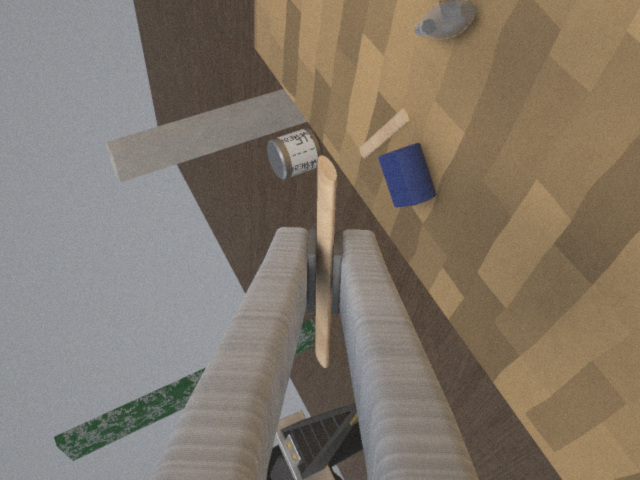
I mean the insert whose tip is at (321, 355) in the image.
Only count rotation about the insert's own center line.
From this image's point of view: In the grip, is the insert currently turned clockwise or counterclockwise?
Counterclockwise

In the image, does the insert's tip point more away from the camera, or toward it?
Away

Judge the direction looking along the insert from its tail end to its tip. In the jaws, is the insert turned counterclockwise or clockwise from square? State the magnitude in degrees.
19 degrees counterclockwise

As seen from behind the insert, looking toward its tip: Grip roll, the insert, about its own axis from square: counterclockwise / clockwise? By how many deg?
19 degrees counterclockwise

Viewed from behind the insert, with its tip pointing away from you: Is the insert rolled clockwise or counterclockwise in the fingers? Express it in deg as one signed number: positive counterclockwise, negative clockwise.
19
